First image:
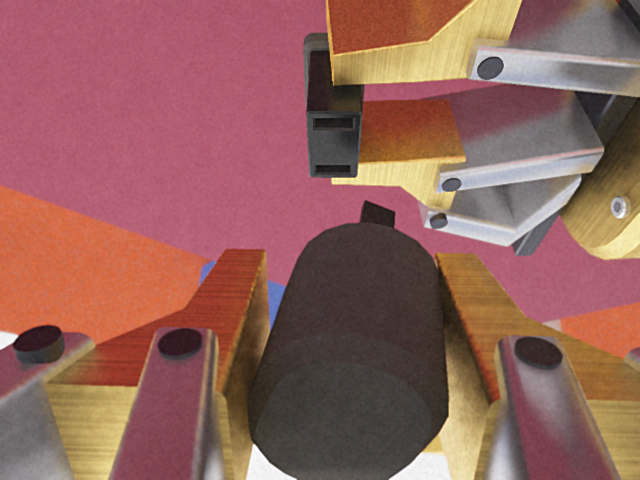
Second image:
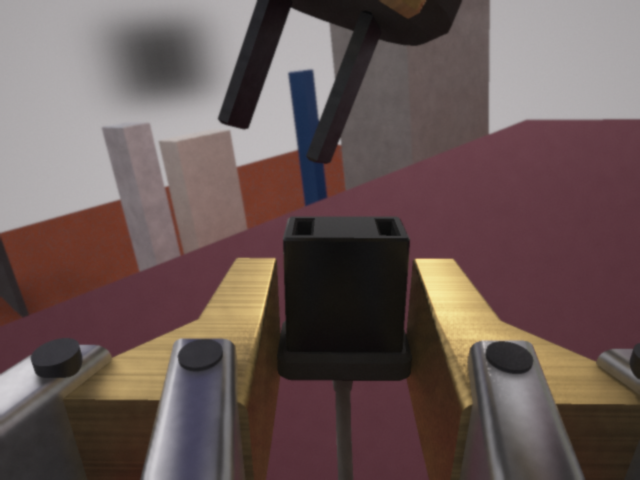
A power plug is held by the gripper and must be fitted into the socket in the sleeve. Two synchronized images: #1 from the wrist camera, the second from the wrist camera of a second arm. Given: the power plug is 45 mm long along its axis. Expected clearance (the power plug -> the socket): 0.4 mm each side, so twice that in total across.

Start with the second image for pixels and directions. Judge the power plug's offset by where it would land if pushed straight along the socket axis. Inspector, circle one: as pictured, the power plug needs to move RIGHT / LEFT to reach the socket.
Right
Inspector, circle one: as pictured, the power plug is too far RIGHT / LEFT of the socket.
Left
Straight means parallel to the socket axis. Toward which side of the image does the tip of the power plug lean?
Left
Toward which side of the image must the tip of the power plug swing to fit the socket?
Right
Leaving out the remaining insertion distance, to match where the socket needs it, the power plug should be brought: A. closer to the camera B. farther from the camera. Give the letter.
B
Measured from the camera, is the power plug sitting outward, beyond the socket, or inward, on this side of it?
Inward
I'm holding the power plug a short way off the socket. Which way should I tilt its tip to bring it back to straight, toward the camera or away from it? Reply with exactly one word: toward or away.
away
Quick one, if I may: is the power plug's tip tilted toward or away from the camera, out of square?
Toward
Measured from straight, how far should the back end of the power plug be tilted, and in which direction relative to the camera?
7°, toward the camera
